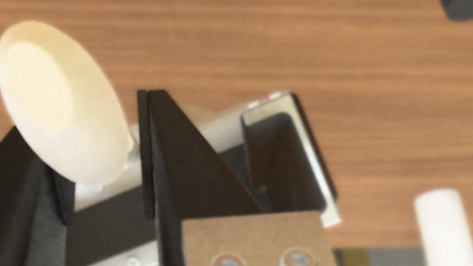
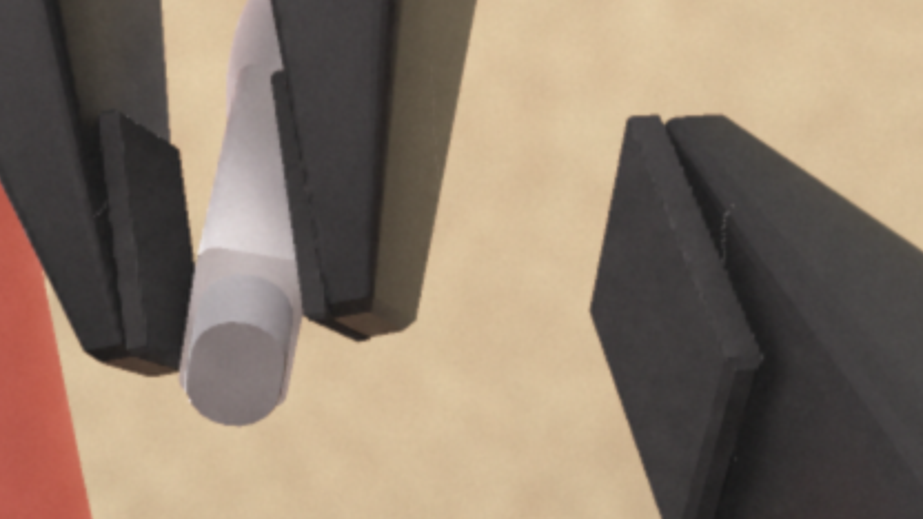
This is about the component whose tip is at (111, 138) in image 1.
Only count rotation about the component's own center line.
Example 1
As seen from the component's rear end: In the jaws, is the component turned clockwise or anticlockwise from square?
anticlockwise

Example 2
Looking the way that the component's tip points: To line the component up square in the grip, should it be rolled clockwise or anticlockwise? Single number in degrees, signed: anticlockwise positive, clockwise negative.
-26

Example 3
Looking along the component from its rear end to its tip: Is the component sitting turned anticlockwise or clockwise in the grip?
anticlockwise
